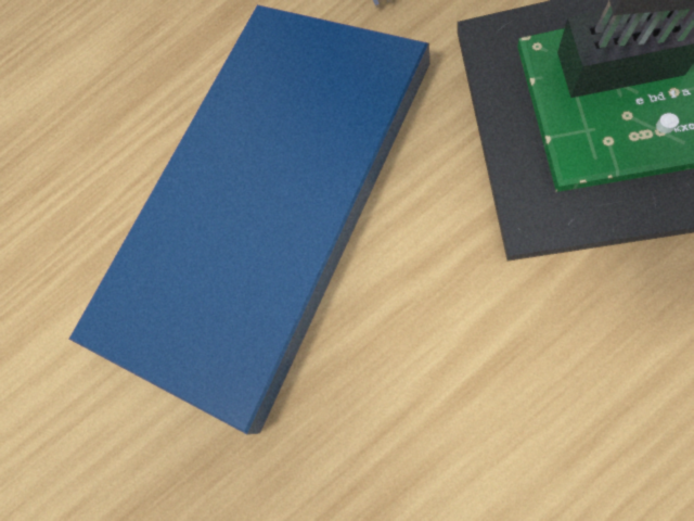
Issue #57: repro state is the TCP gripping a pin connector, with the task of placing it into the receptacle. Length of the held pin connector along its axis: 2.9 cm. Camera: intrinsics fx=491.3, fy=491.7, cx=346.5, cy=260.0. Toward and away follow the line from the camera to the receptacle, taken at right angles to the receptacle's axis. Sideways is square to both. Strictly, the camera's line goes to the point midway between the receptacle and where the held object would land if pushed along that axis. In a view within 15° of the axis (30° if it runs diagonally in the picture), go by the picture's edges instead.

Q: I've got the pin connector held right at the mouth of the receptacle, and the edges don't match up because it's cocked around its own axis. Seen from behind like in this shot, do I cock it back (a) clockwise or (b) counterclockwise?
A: b
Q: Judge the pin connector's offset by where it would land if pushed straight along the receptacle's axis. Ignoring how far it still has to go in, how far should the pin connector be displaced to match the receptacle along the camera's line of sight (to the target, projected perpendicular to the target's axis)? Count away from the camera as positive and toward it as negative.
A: +3 mm
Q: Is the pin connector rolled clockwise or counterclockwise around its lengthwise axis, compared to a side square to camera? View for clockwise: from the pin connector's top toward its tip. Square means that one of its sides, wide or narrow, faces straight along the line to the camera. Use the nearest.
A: counterclockwise
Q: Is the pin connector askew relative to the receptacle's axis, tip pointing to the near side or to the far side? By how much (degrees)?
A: near side, 4°
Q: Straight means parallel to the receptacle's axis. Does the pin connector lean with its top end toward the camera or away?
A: away
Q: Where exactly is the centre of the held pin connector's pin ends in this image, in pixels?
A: (638, 34)
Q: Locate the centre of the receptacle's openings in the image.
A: (635, 28)
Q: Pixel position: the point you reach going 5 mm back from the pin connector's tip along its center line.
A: (651, 13)
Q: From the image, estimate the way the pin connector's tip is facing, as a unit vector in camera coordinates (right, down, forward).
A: [0.09, 0.33, 0.94]
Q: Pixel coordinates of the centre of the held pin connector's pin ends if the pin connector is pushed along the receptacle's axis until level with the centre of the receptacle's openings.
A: (634, 42)
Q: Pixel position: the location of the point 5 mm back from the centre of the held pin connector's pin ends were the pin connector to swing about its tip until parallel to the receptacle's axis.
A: (648, 14)
